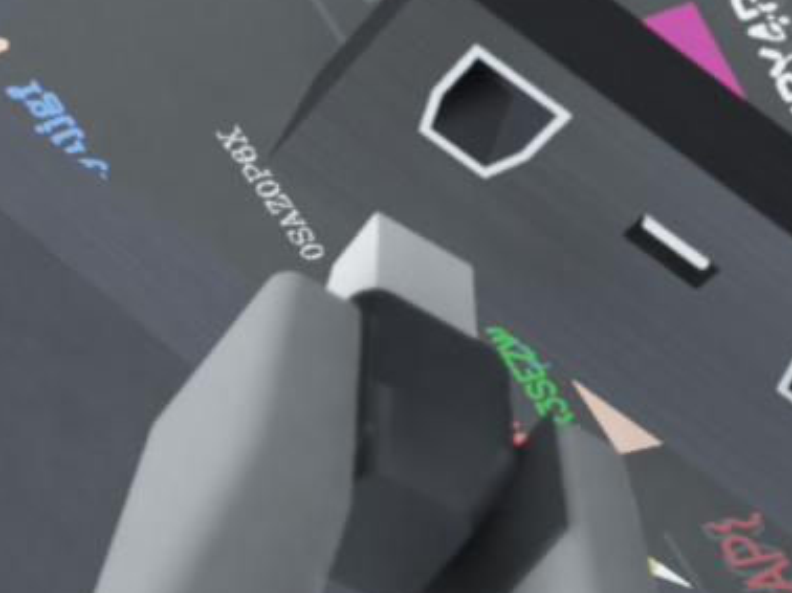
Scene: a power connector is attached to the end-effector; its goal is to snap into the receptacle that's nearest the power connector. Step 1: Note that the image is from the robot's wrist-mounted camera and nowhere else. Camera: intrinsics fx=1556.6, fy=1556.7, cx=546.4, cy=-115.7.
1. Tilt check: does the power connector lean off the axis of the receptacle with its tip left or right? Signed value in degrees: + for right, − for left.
-13
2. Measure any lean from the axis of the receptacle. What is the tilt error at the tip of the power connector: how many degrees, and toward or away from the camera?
12° away from the camera
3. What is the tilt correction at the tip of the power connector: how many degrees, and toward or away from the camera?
12° toward the camera
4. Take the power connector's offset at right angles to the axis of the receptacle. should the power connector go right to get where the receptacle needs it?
yes
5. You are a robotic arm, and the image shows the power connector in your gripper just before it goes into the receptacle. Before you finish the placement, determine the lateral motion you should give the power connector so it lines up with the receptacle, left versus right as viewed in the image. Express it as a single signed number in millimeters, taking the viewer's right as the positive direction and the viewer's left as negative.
+3.3 mm
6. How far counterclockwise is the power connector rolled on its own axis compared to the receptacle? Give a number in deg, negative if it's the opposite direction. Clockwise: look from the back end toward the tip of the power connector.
0
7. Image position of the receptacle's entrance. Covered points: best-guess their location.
[487, 117]
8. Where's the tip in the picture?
[389, 281]
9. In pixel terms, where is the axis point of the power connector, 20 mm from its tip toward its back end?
[387, 409]
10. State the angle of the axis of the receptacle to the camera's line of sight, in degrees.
39
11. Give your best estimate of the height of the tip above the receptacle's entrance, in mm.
32.3
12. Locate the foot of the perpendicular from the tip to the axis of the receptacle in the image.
[416, 297]
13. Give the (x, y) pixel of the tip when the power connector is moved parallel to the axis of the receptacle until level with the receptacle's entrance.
[464, 103]
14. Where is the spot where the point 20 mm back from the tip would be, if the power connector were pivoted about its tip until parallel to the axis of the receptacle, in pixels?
[328, 425]
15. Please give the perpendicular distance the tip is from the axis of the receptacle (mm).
3.4
